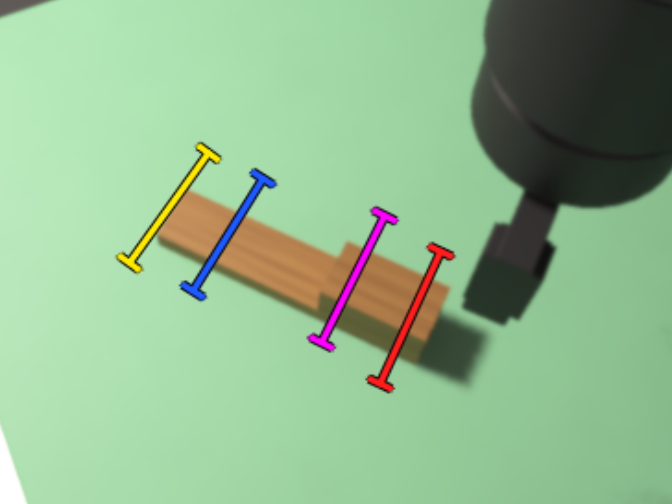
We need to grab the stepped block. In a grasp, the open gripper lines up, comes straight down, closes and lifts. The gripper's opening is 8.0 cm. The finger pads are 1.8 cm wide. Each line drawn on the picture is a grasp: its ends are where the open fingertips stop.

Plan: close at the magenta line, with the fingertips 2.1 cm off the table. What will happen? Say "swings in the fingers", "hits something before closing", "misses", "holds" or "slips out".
holds
